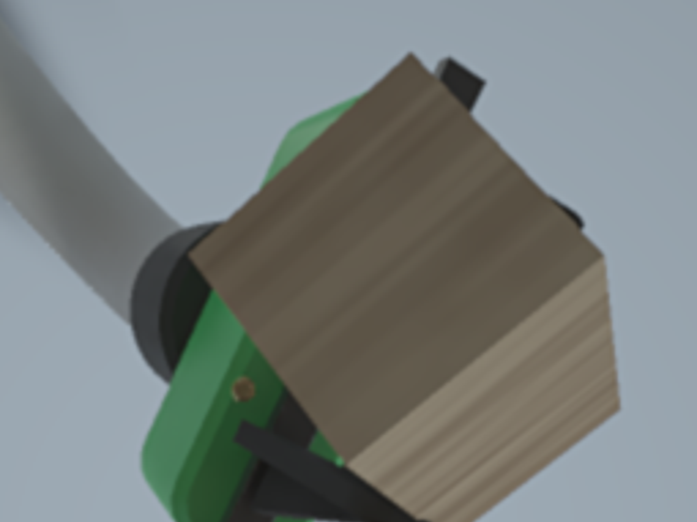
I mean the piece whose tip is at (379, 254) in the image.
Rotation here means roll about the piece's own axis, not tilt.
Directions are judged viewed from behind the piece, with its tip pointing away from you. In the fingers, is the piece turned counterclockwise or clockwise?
counterclockwise
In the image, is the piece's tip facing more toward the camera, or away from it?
toward
